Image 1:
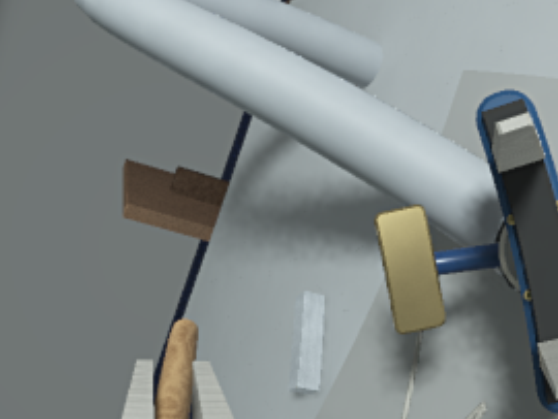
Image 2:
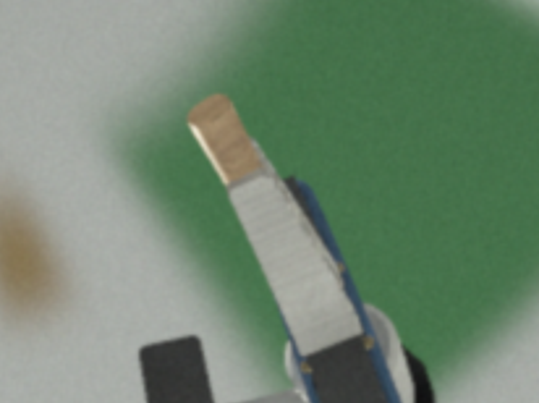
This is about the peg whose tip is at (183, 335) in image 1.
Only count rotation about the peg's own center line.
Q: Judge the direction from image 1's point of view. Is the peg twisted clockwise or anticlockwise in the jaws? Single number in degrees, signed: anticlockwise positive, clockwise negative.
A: -15
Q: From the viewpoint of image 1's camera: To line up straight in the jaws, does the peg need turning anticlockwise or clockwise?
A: anticlockwise
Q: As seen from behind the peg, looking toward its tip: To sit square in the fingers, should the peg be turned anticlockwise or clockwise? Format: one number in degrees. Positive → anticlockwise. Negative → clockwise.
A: +15
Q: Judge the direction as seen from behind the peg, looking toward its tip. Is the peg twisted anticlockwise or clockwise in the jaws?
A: clockwise
